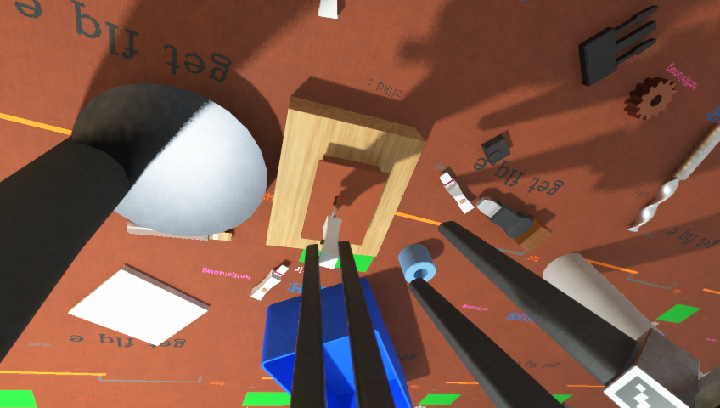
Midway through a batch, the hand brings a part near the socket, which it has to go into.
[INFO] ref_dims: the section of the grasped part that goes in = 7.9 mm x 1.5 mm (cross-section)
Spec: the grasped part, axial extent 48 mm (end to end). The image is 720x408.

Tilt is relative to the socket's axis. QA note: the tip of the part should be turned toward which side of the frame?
Left
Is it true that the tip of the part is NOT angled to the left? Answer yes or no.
yes
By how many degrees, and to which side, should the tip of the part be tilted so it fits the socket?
8.5° to the left
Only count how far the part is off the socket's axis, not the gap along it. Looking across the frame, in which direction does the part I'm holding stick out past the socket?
To the left.
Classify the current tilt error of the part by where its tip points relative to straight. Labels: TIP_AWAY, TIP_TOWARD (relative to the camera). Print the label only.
TIP_AWAY
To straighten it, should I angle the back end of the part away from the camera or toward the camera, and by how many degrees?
Away from the camera, 3.2 degrees
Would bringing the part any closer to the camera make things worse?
No
